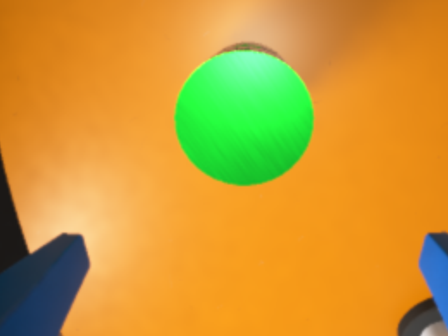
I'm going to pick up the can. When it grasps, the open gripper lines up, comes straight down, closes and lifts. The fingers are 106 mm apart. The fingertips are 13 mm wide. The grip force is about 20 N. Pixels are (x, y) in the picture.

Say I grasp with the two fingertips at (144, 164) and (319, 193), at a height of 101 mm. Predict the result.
It slips out as the fingers close.
